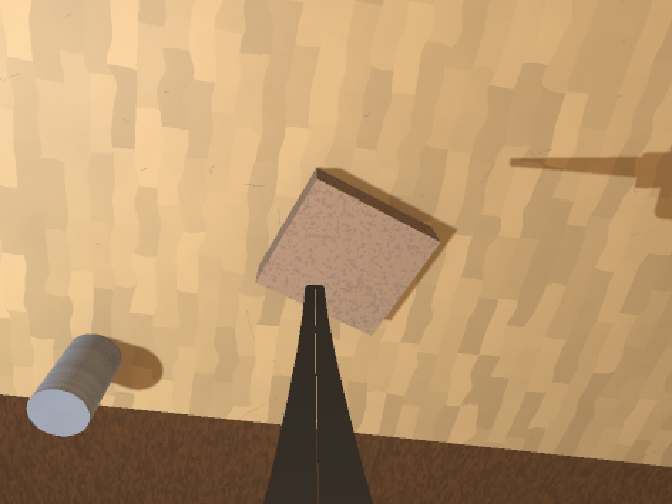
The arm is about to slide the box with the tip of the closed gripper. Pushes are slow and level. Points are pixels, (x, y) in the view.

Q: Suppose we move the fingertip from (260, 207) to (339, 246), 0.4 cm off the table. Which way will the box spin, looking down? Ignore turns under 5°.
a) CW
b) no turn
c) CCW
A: b
